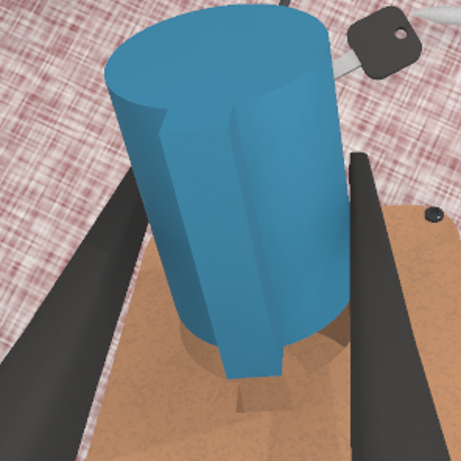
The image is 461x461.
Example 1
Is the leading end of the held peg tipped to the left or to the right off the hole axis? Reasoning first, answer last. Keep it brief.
Leading end at (266, 278)
50 mm back along its center line: (224, 84)
If it were straight, that would be at (239, 83)
The difference has a component of 14.9 px to the left
At about 5.39 px/mm, that's 14.9 / 5.39 = 2.8 mm
Its back end leans asin(2.8 / 50) = 3° that way, so its leading end points to the right
So: right

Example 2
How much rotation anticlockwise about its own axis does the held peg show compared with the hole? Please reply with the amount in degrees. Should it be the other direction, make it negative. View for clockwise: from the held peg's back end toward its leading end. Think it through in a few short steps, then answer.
Across its leading end, its midline runs from (176, 285) to (356, 272)
Matched to the hole, that would run from (176, 287) to (356, 270)
So it's rolled about 2° clockwise
So: -2
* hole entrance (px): (270, 310)
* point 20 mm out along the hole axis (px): (261, 244)
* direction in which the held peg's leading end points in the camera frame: [0.10, 0.83, 0.55]
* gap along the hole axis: 10.0 mm
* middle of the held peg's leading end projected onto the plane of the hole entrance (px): (270, 310)
